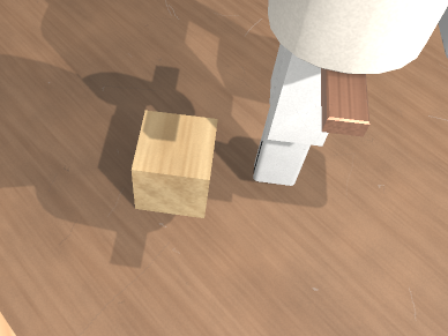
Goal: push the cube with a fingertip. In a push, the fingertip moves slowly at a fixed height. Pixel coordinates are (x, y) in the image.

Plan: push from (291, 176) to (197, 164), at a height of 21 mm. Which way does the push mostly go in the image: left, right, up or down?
left

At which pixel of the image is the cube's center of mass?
(175, 165)

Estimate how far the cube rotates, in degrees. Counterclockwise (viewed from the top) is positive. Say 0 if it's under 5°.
0
